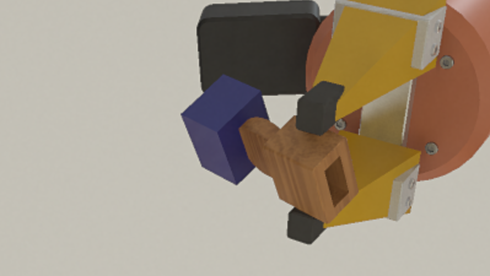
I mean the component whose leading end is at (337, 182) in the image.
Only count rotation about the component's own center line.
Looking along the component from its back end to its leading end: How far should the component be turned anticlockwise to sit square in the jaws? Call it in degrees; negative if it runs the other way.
24

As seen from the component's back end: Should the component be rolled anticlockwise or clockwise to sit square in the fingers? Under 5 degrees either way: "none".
anticlockwise

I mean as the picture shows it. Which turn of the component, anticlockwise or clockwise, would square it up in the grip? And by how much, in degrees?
24 degrees clockwise
